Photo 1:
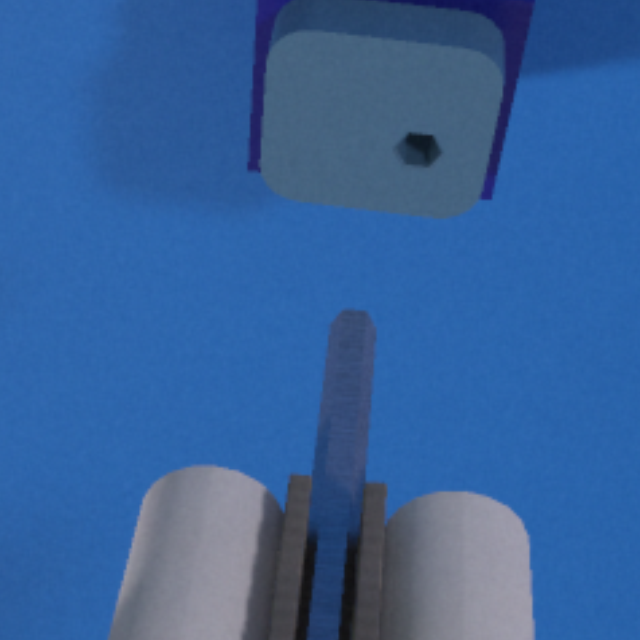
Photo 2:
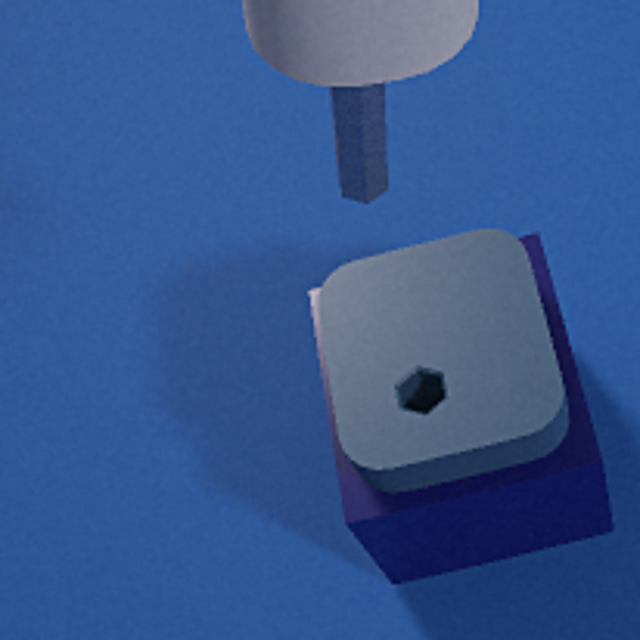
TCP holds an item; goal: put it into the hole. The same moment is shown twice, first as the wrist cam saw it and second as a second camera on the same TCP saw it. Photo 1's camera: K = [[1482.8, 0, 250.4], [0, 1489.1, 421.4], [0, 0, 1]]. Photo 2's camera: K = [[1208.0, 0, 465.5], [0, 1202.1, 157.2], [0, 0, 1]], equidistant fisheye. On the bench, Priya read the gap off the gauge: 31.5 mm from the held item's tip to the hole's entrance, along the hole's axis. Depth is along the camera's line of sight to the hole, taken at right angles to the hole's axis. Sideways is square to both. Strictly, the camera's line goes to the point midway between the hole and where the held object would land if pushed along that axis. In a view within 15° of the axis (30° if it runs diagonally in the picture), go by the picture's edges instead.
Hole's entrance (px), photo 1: (418, 152)
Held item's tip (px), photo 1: (353, 325)
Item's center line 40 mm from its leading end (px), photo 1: (326, 598)
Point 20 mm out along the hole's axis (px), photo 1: (408, 268)
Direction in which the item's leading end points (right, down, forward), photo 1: [0.11, -0.62, 0.78]
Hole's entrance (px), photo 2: (421, 390)
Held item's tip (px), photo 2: (362, 184)
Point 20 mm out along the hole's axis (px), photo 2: (380, 301)
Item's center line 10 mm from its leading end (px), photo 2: (358, 113)
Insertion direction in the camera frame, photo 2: [0.16, 0.59, 0.79]
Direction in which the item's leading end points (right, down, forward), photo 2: [-0.03, 0.62, 0.79]
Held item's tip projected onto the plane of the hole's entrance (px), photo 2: (427, 345)
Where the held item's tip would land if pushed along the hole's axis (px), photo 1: (376, 135)
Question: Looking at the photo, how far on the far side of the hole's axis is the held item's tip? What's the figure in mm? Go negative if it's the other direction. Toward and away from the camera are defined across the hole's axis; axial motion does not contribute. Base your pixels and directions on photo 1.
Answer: -1.9
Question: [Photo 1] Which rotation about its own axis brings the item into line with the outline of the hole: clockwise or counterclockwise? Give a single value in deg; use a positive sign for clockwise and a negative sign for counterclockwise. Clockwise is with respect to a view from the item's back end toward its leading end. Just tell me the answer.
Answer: 2
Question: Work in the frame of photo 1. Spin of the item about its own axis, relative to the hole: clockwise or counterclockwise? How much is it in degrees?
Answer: Counterclockwise, 2°
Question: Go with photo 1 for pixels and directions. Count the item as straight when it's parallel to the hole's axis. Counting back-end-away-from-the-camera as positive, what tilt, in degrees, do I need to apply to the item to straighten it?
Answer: 11 degrees
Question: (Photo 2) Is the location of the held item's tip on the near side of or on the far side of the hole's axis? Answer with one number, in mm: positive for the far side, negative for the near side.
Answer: 4.9
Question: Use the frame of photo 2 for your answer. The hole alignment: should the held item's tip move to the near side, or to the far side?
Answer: Near side
